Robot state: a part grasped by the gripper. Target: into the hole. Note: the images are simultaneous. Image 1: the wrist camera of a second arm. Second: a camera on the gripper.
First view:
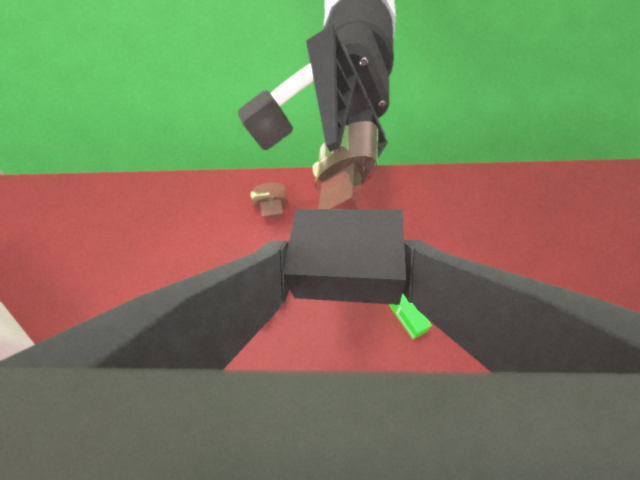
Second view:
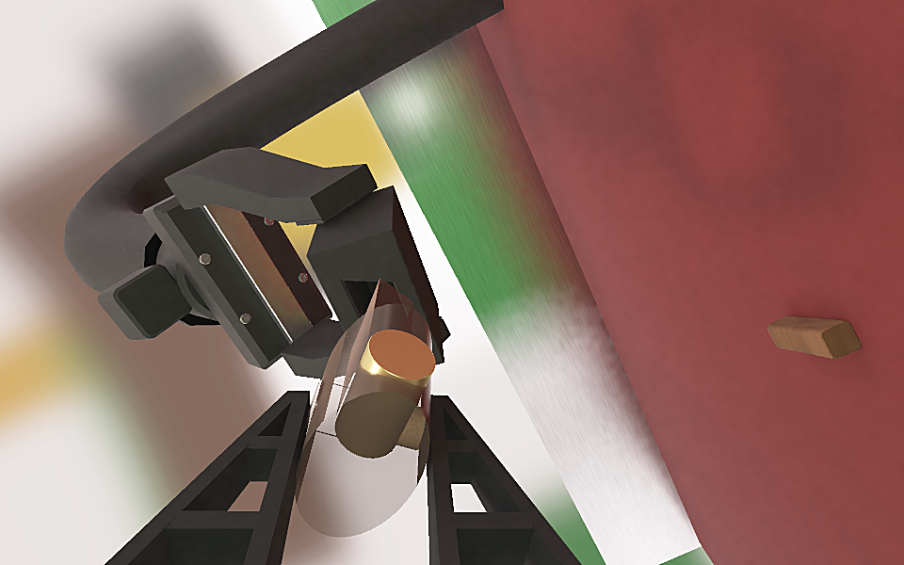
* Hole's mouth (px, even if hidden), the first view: (350, 225)
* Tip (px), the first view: (340, 210)
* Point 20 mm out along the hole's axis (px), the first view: (352, 196)
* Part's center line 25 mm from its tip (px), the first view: (344, 176)
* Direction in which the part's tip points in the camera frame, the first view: [-0.11, 0.86, -0.49]
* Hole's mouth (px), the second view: (382, 314)
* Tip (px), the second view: (384, 318)
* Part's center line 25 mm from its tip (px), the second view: (374, 379)
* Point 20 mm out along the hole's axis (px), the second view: (380, 355)
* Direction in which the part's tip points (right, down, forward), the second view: [-0.02, -0.52, 0.85]
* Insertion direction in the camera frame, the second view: [-0.08, -0.50, 0.86]
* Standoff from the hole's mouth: 12.3 mm
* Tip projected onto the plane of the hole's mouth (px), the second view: (385, 295)
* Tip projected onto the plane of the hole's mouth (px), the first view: (338, 229)
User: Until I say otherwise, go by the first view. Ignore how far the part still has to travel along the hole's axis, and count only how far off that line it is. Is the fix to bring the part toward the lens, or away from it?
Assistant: Toward the lens, 3.9 mm.
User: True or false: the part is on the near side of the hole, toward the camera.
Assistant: False
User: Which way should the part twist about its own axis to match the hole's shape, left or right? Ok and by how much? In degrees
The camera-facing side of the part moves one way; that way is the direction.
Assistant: Right, 39.0 degrees
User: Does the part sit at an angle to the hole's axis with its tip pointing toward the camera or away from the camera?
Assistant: Away
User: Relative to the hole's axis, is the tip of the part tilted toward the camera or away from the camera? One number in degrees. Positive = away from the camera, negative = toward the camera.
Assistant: +4.1
